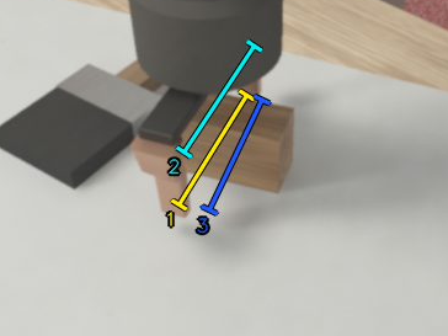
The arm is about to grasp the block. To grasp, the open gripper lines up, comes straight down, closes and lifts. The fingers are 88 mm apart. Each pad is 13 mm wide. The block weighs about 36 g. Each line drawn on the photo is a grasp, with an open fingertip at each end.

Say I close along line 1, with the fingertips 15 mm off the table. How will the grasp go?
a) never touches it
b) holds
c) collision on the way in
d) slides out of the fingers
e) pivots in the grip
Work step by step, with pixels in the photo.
Open fingertips: (179, 204) and (246, 95)
Way in: clear.
The fingers overlap it by 22 mm from their tips.
Width at the pads: 25 mm
Once gripped, the pads press on it head-on.
Weight: about 36 g
Center of mass: (224, 137), 4 mm horizontally from the middle of where it's gripped
The pads can hold that.
Answer: b
